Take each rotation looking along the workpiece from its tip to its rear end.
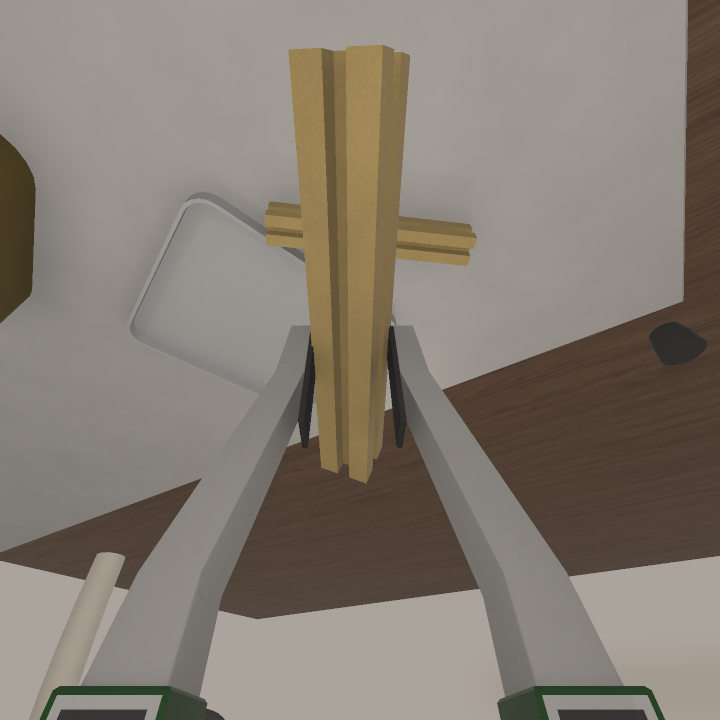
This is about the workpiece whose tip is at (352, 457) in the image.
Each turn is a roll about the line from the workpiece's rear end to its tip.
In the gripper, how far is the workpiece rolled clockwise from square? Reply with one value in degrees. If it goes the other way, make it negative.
-22.1
